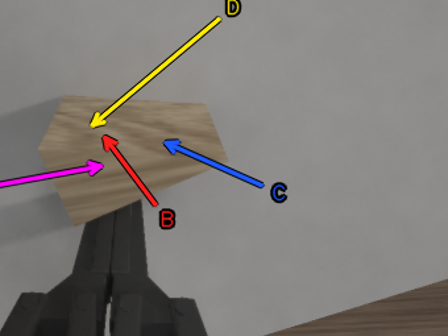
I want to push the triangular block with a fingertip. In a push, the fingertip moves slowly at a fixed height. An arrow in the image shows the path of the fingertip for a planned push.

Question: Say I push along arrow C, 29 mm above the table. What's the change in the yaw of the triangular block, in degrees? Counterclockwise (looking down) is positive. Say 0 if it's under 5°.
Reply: 44
